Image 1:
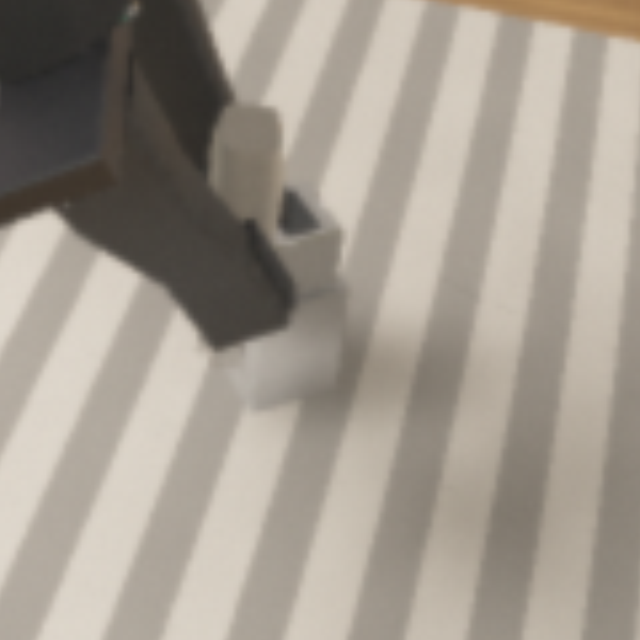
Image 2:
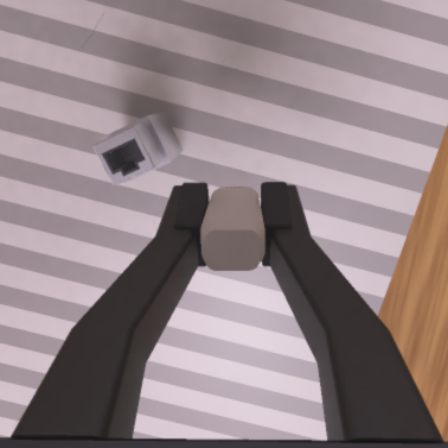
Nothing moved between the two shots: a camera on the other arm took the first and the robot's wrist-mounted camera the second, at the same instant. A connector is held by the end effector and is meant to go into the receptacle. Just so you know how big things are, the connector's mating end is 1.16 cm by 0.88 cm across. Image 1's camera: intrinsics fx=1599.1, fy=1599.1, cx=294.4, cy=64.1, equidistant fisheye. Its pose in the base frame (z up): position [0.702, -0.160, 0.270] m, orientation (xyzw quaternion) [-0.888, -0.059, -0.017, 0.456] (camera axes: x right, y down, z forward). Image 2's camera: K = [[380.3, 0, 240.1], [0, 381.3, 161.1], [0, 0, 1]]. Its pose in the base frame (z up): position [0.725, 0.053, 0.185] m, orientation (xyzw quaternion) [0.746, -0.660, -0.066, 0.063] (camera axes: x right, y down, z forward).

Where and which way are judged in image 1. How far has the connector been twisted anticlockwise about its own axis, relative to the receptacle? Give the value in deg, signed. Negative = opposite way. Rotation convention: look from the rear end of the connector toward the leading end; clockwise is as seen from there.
-24
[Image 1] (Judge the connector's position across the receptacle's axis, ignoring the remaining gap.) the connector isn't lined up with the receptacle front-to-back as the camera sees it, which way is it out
forward, toward the camera
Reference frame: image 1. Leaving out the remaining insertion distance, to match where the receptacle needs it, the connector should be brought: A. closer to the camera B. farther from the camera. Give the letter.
B
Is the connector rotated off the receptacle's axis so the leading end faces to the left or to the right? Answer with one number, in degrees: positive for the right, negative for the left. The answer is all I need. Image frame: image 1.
-2
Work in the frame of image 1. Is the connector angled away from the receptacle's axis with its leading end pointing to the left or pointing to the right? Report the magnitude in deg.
2° left
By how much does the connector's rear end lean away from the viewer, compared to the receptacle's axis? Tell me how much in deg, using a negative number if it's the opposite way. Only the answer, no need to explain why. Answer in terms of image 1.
-1
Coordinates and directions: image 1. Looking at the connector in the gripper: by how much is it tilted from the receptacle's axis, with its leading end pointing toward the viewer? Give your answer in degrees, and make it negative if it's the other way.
-1
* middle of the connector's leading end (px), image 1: (224, 346)
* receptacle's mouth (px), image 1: (290, 213)
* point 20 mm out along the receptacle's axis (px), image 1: (298, 139)
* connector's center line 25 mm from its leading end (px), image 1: (236, 252)
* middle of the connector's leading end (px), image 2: (235, 195)
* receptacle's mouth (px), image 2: (123, 156)
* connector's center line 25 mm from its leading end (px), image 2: (234, 214)
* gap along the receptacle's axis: 1.5 mm
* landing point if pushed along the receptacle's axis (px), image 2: (235, 193)
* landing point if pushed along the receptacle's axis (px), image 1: (223, 352)
